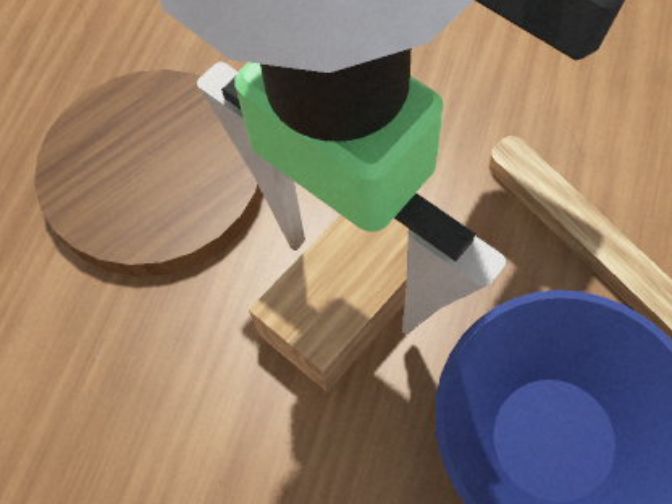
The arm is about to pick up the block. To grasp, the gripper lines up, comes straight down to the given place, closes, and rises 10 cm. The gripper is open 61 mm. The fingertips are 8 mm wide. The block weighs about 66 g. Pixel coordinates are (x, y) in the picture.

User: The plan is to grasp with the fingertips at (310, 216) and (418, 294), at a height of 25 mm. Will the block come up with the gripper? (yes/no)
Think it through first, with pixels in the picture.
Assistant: Way in: clear.
The fingers overlap it by 6 mm from their tips.
Width at the pads: 41 mm
Once gripped, the pads press on it head-on.
Weight: about 66 g
Center of mass: (353, 281), 10 mm horizontally from the middle of where it's gripped
The pads can hold that.
Answer: yes
